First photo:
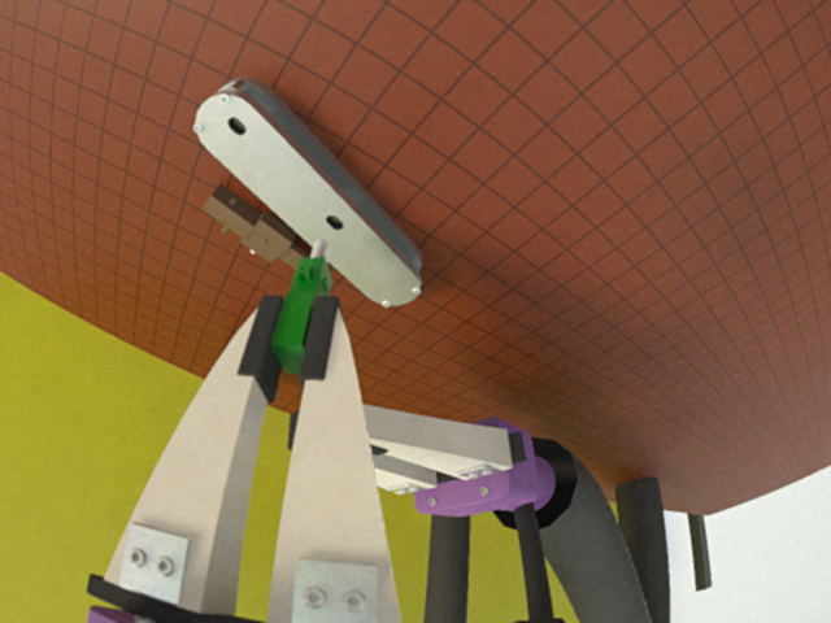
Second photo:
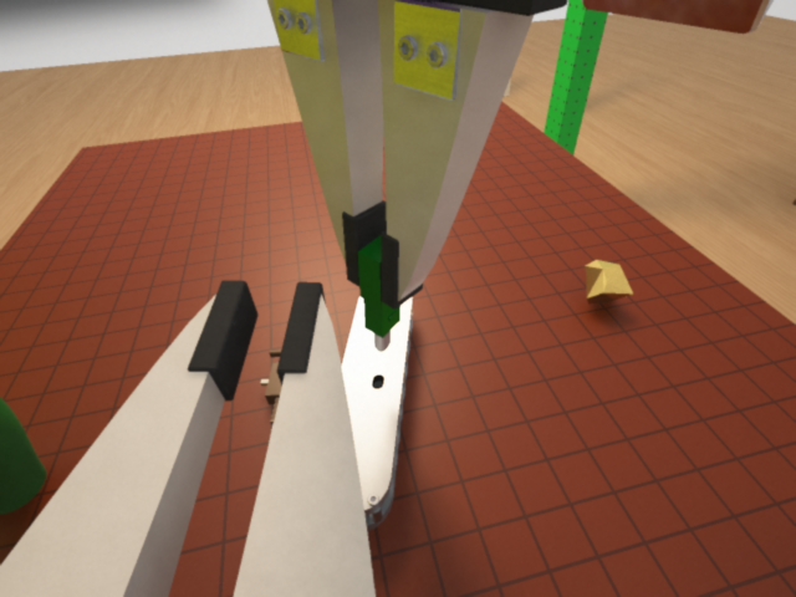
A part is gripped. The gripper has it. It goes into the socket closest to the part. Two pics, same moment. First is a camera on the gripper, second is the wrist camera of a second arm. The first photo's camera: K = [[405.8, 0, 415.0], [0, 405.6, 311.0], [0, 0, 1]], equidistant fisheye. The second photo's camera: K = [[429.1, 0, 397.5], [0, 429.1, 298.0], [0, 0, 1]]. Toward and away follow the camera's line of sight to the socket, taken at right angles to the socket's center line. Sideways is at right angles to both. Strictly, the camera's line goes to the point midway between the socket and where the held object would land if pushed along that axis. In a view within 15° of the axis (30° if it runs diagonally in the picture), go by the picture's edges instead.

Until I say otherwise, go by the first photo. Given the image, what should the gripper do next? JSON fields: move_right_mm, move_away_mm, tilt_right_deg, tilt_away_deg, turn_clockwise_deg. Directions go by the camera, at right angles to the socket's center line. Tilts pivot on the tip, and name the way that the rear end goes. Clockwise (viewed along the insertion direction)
{"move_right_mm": 1.5, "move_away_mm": 4.5, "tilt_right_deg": -2, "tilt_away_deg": 3, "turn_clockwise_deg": -30}

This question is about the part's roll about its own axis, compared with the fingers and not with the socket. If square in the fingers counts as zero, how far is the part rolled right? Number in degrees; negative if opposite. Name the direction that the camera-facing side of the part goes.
-6

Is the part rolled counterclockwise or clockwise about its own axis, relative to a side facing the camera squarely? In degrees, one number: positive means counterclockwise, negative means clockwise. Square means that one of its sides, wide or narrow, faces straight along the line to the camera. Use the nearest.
26

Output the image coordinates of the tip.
[323, 244]

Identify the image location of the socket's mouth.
[334, 222]

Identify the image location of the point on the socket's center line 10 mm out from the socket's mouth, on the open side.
[329, 237]

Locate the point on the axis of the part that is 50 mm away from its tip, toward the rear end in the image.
[296, 348]

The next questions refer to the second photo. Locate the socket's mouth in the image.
[378, 381]

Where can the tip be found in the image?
[382, 347]

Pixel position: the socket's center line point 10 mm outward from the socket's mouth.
[376, 368]

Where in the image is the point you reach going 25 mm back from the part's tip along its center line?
[382, 306]

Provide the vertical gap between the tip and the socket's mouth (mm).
20.1 mm

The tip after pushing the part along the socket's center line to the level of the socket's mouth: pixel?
[385, 375]

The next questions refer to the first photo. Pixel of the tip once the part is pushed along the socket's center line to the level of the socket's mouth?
[334, 214]

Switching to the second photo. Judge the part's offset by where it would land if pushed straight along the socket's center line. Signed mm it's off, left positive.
-3.7 mm

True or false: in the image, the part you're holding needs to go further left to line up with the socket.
True
